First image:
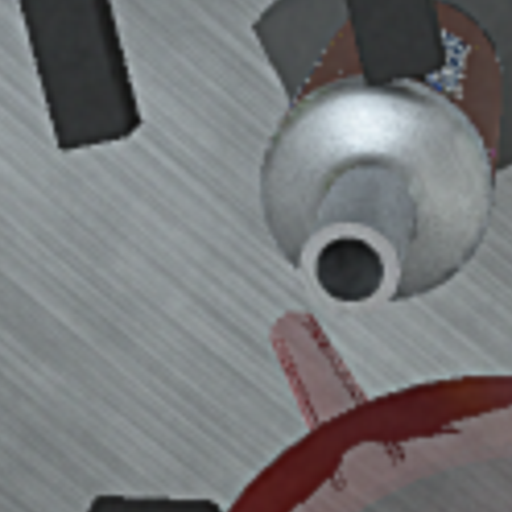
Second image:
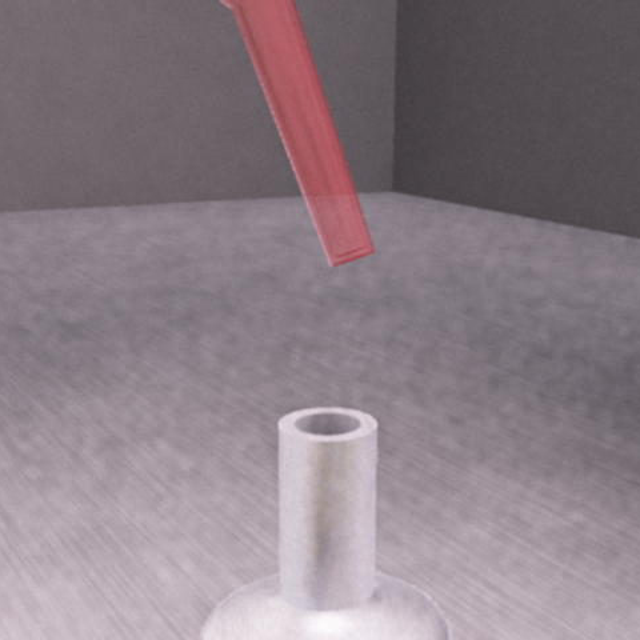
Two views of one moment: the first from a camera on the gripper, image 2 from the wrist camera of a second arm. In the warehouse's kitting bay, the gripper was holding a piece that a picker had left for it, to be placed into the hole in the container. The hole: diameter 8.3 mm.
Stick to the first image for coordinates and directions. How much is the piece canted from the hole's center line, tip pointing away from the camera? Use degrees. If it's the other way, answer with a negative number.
7
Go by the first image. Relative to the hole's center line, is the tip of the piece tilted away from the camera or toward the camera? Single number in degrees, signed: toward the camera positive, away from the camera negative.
-7
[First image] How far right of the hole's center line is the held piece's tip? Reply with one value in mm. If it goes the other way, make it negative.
-3
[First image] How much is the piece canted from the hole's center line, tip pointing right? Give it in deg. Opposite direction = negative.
-20
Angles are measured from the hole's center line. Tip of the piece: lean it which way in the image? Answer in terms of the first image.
Right
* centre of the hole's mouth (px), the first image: x=349, y=270
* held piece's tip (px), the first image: x=295, y=334
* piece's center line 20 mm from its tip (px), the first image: x=340, y=417
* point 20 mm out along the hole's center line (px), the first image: x=326, y=339
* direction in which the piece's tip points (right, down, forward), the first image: [-0.32, -0.22, 0.92]
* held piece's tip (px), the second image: x=353, y=258
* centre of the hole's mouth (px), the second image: x=327, y=423
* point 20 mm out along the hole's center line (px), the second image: x=328, y=261
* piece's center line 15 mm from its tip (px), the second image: x=308, y=132
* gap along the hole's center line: 21 mm
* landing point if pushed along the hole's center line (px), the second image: x=351, y=428
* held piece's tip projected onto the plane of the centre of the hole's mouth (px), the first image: x=322, y=263
